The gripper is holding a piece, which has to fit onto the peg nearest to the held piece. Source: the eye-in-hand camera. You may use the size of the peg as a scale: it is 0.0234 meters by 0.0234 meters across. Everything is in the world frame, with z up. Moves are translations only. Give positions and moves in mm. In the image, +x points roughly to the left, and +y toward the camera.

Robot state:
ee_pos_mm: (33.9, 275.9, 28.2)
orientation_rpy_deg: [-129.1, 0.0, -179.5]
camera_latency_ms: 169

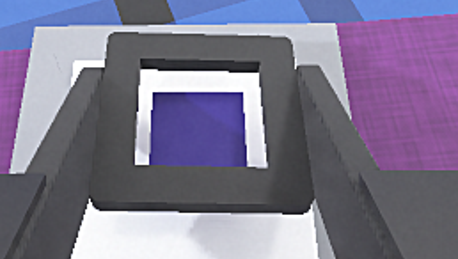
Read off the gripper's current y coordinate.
275.9
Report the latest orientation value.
[-129.1, 0.0, -179.5]
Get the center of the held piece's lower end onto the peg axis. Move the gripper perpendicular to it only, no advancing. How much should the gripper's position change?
(0.7, -0.5, 0.0)
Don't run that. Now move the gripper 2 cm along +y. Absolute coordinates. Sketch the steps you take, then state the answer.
Now at (33.9, 275.9, 28.2)
Move by (0.0, 20.0, 0.0)
x: 33.9 + 0.0 = 33.9
y: 275.9 + 20.0 = 295.9
z: 28.2 + 0.0 = 28.2
=> (33.9, 295.9, 28.2)
